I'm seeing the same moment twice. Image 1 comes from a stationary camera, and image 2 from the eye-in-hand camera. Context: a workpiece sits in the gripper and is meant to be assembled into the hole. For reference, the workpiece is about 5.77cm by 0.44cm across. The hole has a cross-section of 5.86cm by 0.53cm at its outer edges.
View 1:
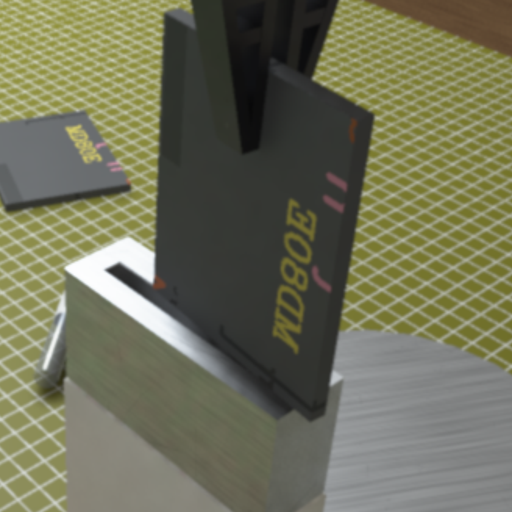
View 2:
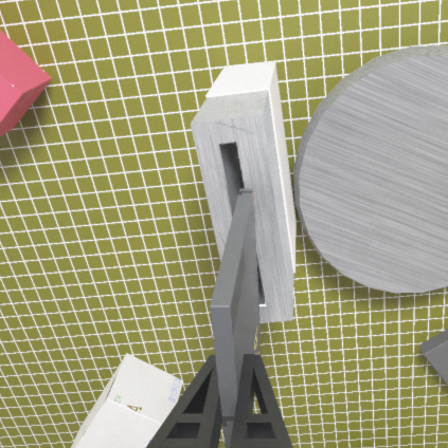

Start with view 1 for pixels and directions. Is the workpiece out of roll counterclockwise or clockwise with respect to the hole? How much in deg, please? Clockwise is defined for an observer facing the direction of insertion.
Clockwise, 7 deg
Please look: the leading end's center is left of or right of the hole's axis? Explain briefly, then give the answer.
Leading end at (232, 347), hole at (191, 320)
Gap along the axis ≈ 0.2 mm
Pushed straight in, it lands at (232, 348)
Its miss has a component of 43.6 px right
Scale that way ≈ 4.24 px/mm
Offset = 43.6 / 4.24 = 10.3 mm
So: Right
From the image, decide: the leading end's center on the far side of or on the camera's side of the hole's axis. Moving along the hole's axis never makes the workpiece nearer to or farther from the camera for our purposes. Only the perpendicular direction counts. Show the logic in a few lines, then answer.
View 1: leading end at (232, 347), hole at (191, 320)
View 2: leading end at (251, 268), hole at (244, 231)
Let g be the gap along the axis, d the offset away from view 1's camera, and s the offset to the right in view 1
s ≈ 10.3 mm
In view 1 it looks -5.7 mm out along the axis: 0.79 g + 0.62 d - 0.01 s = -5.7
In view 2 it looks 11.8 mm out along the axis: 0.41 g - 0.81 d + 0.42 s = 11.8
Solving: g = 0.1 mm, d = -9.2 mm
So: Camera's side
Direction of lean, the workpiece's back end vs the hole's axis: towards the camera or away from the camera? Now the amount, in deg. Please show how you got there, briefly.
Leading end at (232, 347)
50 mm back along its center line: (250, 161)
If it were straight, that would be at (250, 161)
The difference has a component of 0.0 px towards the camera
At about 2.44 px/mm, that's 0.0 / 2.44 = 0.0 mm
Its back end leans asin(0.0 / 50) = 0° that way
So: 0 deg
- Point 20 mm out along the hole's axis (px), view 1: (195, 252)
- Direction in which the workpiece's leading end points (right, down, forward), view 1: [0.02, 0.80, 0.59]
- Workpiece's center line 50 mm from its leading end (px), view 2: (238, 351)
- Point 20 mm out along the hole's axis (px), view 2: (238, 258)
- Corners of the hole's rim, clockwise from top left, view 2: (219, 144), (236, 142), (265, 304), (250, 306)
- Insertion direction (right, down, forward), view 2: [0.00, -0.57, 0.82]
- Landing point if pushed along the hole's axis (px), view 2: (251, 268)
